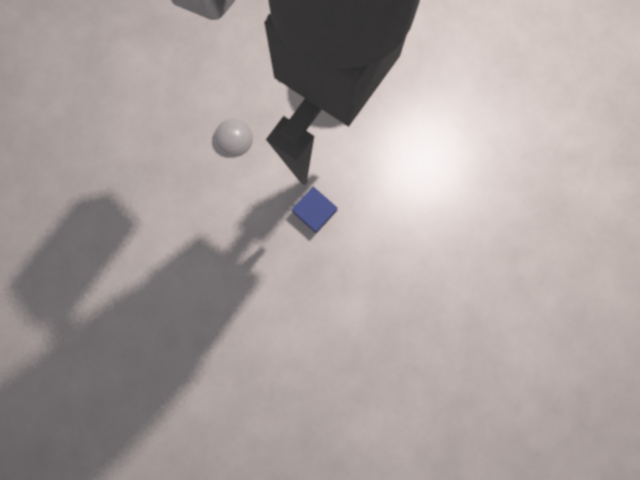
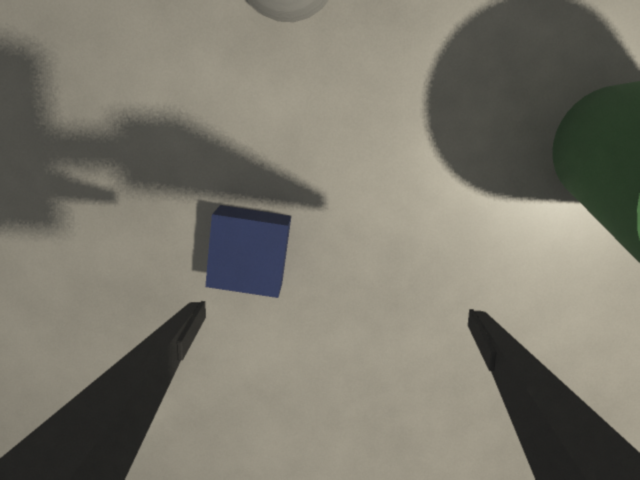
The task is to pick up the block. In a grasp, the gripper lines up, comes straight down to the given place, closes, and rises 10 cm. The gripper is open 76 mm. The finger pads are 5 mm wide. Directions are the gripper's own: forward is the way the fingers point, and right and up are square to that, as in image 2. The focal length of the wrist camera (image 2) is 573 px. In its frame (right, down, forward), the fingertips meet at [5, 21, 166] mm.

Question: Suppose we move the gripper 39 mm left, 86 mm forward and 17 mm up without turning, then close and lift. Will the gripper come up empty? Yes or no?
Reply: Yes

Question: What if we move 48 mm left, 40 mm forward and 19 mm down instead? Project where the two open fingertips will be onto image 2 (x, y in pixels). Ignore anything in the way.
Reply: [103, 307] and [307, 314]

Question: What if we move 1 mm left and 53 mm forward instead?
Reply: [236, 252] and [437, 257]

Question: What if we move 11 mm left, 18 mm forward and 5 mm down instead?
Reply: [185, 298] and [420, 305]

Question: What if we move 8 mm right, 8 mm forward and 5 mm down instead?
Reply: [238, 313] and [488, 321]
